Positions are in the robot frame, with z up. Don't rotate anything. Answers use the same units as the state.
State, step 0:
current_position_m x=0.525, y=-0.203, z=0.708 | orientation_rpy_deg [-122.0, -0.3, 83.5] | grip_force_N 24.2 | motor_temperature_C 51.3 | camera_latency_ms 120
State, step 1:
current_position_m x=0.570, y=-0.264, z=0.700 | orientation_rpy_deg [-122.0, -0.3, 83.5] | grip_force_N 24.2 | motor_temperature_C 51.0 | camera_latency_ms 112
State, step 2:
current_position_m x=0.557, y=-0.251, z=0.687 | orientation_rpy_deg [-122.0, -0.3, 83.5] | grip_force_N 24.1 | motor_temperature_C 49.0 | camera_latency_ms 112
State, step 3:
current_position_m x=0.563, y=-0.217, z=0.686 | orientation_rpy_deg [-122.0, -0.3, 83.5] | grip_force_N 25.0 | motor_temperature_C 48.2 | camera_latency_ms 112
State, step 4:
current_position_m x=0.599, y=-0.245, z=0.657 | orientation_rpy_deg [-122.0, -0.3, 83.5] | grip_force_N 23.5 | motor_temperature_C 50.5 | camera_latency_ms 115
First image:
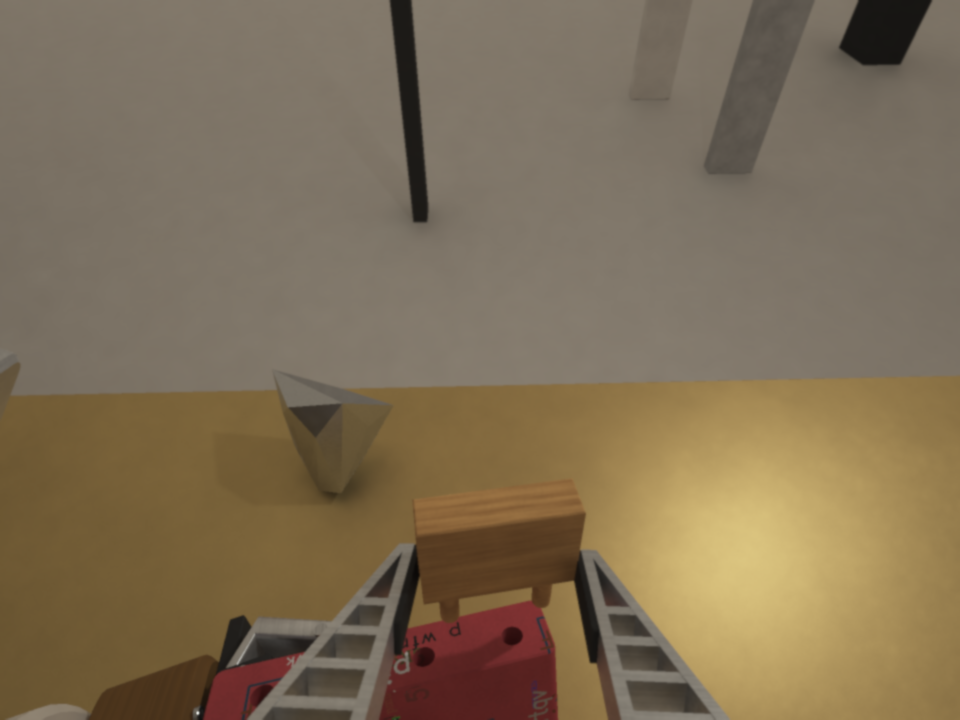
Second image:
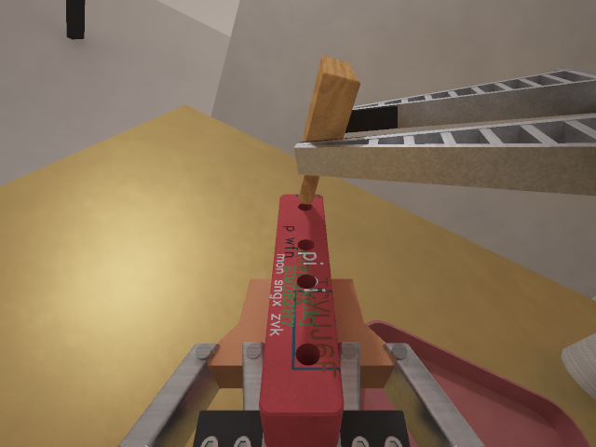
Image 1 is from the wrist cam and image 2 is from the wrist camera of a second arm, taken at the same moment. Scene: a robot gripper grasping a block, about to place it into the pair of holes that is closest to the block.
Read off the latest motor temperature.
50.5 C
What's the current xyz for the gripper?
x=0.599, y=-0.245, z=0.657
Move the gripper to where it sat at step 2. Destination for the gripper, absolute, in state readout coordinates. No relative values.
x=0.557, y=-0.251, z=0.687
